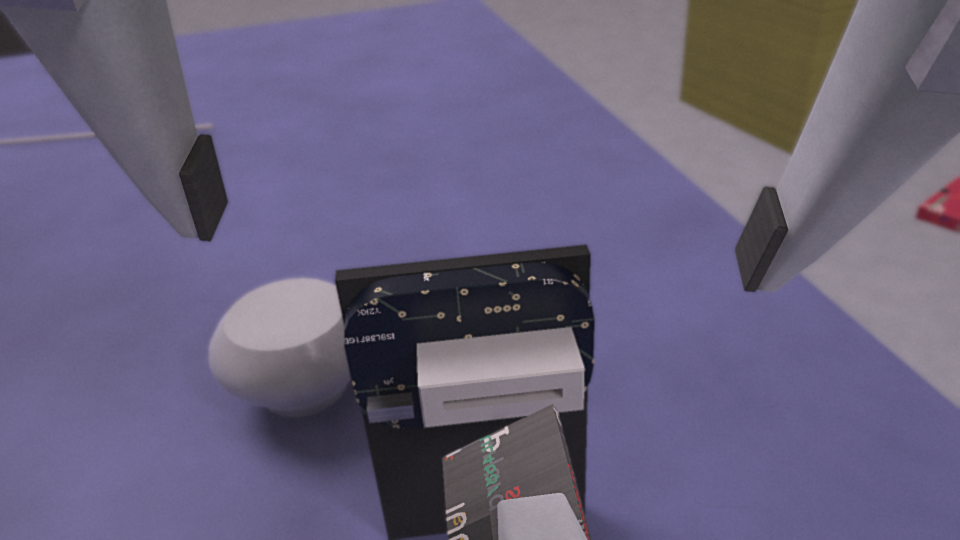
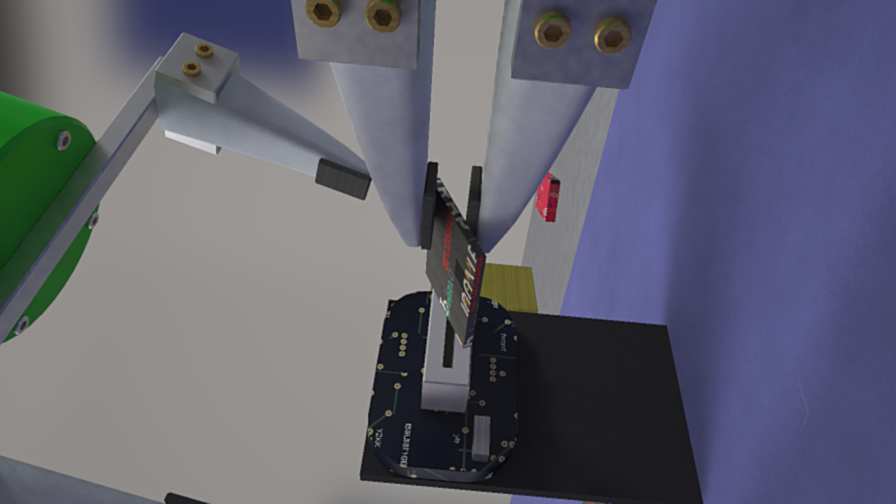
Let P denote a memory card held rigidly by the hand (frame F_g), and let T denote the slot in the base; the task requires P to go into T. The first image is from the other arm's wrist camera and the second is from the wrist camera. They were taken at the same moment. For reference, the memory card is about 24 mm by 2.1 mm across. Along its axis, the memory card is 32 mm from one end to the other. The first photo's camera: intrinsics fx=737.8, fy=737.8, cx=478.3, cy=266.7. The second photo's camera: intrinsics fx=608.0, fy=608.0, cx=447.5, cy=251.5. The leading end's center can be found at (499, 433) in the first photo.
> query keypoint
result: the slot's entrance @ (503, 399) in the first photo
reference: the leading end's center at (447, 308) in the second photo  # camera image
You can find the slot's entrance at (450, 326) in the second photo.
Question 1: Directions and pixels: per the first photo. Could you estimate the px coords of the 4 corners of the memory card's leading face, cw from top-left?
(442, 456), (552, 403), (557, 410), (447, 463)
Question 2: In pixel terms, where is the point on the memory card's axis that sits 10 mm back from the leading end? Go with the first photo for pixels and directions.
(505, 474)
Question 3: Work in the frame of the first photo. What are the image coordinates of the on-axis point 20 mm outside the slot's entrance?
(516, 476)
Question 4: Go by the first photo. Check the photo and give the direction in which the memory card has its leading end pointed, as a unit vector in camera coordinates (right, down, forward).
[-0.10, -0.54, 0.84]
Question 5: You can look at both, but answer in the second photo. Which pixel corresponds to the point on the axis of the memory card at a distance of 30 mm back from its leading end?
(456, 222)
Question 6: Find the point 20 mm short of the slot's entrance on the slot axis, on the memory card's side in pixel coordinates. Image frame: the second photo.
(456, 278)
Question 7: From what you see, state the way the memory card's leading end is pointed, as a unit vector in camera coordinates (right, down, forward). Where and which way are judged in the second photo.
[-0.06, 0.66, 0.75]
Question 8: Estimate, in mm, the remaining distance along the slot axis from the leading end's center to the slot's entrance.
11 mm
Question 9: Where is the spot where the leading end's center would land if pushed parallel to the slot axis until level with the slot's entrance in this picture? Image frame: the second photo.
(444, 332)
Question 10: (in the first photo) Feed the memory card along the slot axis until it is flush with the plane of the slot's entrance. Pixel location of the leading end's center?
(493, 395)
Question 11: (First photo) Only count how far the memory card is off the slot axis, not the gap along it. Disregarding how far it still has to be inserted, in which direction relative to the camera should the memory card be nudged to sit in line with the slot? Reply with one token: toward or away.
away
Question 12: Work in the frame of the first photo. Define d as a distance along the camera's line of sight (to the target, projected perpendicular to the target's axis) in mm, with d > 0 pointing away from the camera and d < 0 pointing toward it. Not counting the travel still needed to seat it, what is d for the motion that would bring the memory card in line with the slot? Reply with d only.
1
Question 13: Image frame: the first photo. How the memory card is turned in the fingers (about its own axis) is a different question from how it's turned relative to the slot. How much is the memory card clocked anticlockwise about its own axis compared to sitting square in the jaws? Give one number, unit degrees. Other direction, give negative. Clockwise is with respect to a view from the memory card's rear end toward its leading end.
27
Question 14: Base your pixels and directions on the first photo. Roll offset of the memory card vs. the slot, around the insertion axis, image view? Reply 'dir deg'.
ccw 27
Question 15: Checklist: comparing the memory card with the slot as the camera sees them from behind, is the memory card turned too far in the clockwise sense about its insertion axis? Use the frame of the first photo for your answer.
No
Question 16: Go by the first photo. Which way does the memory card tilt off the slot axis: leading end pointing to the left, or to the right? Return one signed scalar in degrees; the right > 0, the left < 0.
0
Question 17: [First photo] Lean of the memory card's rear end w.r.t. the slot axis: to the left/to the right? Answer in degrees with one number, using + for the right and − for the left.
0
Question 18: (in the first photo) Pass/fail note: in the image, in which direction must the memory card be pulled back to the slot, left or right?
Right
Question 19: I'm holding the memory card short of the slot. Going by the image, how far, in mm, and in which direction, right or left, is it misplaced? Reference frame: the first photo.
2 mm, left
